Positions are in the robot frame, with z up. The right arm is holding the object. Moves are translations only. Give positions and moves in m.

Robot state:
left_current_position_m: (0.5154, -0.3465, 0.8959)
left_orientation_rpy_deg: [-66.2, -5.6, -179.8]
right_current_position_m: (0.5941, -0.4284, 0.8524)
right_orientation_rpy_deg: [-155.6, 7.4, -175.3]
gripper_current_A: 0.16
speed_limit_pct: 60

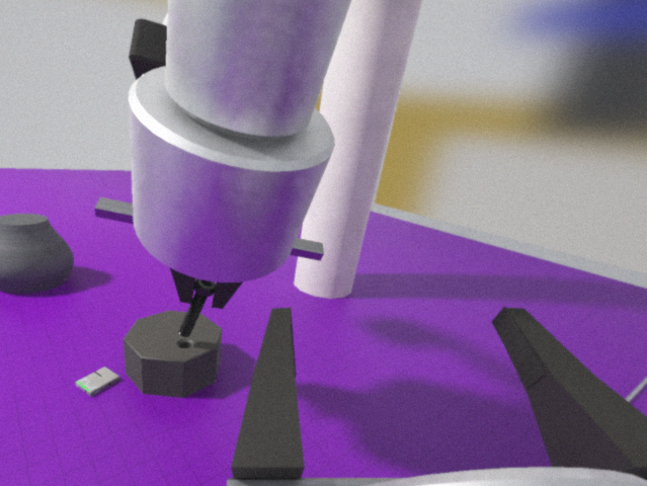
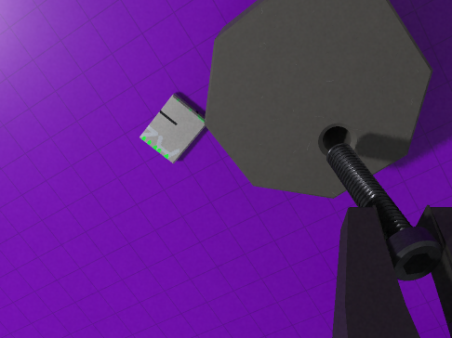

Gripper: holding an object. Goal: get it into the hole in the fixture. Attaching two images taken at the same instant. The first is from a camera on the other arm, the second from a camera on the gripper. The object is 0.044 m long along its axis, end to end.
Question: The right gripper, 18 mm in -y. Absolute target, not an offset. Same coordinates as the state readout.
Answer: (0.5941, -0.4464, 0.8524)
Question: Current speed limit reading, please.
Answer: 60%
